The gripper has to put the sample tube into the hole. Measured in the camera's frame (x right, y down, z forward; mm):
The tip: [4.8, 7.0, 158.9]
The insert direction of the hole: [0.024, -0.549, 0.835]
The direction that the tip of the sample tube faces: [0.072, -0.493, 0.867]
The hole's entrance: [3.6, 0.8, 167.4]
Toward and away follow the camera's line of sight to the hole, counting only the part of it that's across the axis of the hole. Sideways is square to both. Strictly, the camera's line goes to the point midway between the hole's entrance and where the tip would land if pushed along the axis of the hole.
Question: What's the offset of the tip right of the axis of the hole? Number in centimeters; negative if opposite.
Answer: +0.15
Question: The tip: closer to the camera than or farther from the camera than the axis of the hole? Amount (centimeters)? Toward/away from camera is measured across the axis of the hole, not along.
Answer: 0.05 cm farther
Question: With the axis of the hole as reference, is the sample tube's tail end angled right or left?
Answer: left
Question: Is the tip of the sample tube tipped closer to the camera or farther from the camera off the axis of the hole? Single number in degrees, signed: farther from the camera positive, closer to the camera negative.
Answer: +4
